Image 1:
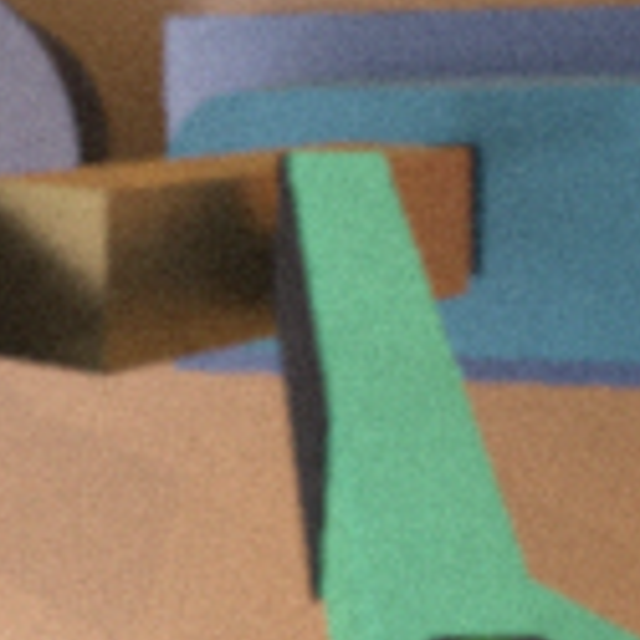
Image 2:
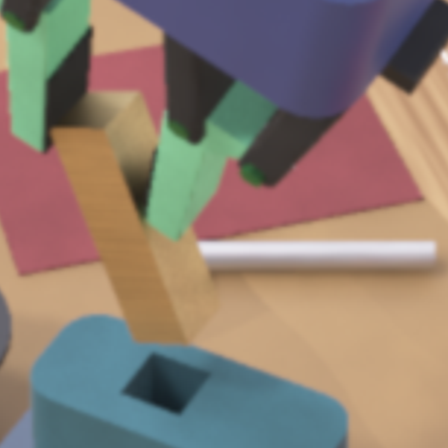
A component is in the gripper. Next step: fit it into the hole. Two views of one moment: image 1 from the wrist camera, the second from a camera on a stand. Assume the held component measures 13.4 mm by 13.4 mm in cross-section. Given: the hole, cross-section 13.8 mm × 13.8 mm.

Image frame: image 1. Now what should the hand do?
Tilt the component's tail end 21 degrees right, pivoting on its tip. Shift the component 2 mm left and 1 mm down in the image. Then slide it straight in.
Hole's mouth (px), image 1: x=416, y=210
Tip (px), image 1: x=406, y=215
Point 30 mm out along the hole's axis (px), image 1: x=354, y=247
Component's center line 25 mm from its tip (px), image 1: x=247, y=241
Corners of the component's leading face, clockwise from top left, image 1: x=347, y=141, x=469, y=148, x=468, y=293, x=346, y=279
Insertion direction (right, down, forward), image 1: [0.31, -0.04, 0.95]
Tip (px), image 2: x=178, y=324
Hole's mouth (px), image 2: x=165, y=383
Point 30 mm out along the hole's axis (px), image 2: x=165, y=274
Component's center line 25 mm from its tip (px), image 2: x=137, y=221
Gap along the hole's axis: 16 mm
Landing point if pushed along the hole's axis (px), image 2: x=178, y=382
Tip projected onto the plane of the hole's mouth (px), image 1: x=436, y=197

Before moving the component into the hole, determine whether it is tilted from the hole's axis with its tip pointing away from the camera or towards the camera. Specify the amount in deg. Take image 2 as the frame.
11 degrees towards

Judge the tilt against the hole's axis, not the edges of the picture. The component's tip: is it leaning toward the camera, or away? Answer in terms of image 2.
toward
